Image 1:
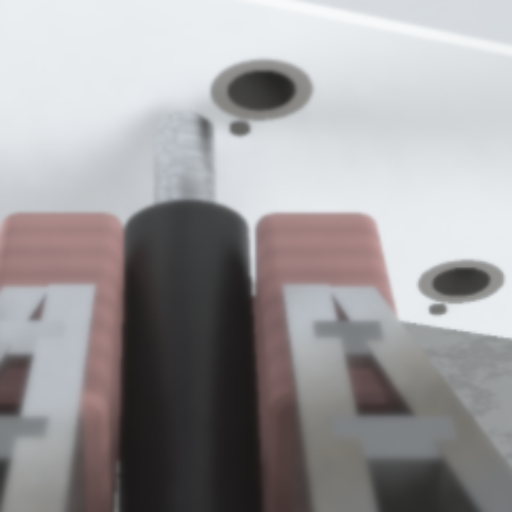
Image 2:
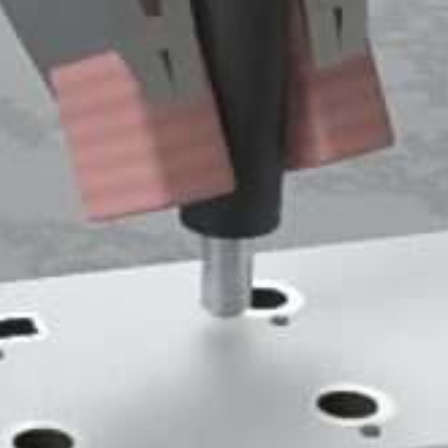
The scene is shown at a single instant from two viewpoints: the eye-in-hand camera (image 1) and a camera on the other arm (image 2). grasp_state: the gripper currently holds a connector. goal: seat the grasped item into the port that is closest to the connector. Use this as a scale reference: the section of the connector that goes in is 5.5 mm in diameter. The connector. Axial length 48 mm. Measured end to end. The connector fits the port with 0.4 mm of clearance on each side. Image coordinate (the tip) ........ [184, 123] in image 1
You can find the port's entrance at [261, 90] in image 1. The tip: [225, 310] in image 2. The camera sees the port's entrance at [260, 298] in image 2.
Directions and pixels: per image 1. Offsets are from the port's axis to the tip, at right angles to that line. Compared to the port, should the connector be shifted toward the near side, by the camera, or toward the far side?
Toward the near side, 3 mm.

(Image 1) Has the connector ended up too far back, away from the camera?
Yes

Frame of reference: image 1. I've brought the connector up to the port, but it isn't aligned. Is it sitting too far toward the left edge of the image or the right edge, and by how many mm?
The left edge, 7 mm

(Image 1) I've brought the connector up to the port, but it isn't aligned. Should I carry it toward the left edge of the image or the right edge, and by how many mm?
The right edge, 7 mm

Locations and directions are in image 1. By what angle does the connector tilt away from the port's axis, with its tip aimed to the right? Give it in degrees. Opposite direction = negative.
-1
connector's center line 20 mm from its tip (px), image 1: [188, 335]
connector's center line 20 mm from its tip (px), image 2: [233, 141]
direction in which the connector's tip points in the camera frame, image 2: [0.04, 0.92, 0.40]
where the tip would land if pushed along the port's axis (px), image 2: [225, 323]
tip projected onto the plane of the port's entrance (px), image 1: [184, 109]
